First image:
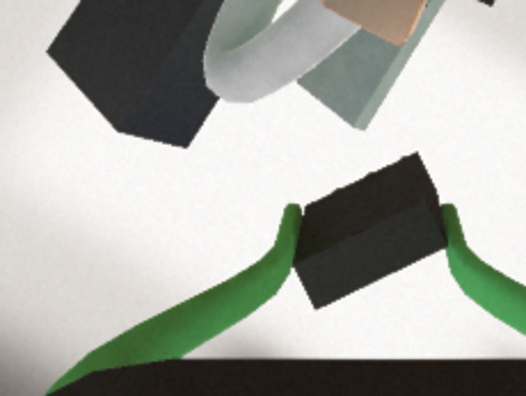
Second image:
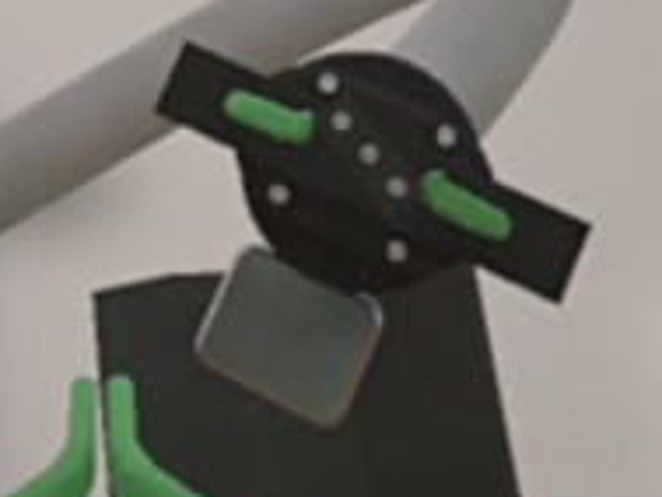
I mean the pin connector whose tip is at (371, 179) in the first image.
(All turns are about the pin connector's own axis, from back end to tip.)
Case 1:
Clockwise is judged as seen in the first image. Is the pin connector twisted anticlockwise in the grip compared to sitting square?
yes
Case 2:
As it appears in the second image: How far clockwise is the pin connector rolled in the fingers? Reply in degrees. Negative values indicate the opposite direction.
26
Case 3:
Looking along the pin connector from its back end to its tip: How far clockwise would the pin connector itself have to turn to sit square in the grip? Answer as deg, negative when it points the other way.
26
